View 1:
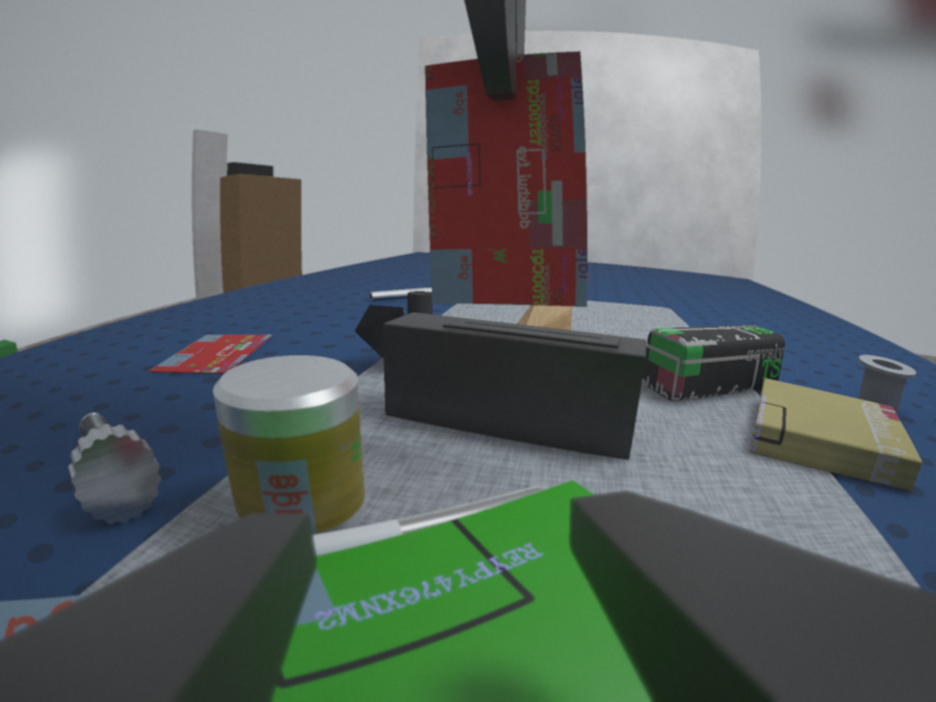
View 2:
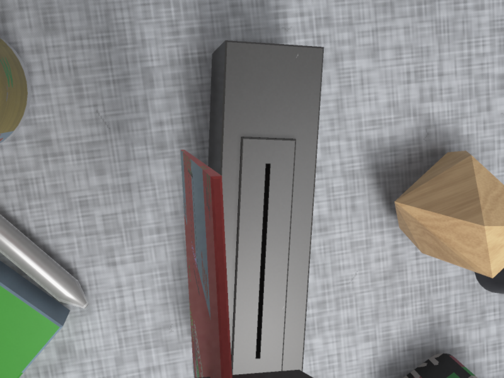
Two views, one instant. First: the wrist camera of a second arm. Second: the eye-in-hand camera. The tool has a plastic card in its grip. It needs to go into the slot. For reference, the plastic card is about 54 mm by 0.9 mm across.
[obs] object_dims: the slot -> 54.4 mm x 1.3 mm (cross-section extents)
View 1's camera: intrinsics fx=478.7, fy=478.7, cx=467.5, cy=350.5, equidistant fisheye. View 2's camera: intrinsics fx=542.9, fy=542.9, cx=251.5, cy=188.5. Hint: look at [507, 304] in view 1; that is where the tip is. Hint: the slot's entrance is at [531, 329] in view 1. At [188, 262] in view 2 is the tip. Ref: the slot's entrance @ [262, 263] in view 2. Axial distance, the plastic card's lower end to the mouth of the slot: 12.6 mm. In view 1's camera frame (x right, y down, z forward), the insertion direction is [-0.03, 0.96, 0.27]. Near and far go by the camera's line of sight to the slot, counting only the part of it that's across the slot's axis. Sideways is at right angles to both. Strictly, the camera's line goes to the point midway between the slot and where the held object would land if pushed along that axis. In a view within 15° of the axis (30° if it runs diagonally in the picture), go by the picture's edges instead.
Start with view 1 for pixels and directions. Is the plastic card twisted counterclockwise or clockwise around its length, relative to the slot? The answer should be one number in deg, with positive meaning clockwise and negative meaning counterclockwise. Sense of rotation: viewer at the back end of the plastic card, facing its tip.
-4.8
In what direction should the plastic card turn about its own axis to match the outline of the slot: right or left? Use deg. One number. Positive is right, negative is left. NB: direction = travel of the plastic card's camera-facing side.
-4.8
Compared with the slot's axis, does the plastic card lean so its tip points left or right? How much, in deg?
right, 3.4°
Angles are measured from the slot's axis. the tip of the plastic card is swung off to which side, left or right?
right
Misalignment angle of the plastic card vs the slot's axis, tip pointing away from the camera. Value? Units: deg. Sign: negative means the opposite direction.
-0.8
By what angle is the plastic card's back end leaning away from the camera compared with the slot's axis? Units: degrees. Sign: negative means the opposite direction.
0.8
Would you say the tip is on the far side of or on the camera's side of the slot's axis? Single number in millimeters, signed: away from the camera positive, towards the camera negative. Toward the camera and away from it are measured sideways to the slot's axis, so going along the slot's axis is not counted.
-18.8
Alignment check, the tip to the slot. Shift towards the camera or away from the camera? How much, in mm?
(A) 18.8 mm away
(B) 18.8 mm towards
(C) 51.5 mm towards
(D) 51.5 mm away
A
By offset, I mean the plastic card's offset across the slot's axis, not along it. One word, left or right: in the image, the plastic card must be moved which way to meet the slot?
right
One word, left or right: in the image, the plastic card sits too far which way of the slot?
left
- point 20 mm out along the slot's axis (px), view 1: [534, 277]
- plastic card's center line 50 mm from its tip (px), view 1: [503, 156]
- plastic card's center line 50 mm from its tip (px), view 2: [203, 338]
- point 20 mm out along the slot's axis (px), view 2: [277, 288]
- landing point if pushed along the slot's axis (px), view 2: [186, 248]
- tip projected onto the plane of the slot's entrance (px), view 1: [505, 340]
